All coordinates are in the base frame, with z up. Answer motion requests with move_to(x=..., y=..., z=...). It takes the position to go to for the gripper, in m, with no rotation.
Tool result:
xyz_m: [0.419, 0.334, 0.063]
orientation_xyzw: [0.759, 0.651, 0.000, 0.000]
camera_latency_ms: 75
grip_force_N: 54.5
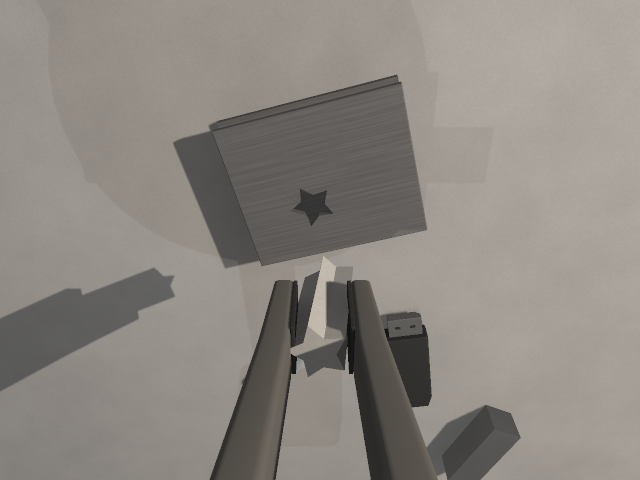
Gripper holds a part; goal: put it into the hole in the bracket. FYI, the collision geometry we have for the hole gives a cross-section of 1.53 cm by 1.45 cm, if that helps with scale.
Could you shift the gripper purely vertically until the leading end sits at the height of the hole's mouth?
move_to(x=0.419, y=0.334, z=0.026)
